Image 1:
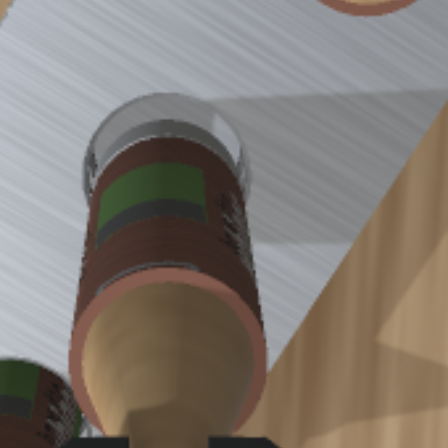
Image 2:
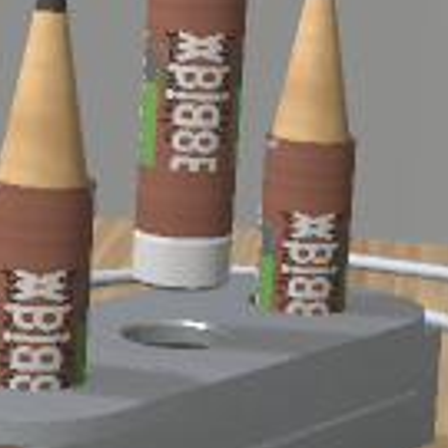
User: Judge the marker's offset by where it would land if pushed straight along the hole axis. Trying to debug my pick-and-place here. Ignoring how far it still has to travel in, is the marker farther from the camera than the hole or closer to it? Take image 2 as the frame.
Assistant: Farther

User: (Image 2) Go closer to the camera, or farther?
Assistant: Closer.

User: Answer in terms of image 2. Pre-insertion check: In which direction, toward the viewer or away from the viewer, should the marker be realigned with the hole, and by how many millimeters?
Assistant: Toward the viewer, 0.6 mm
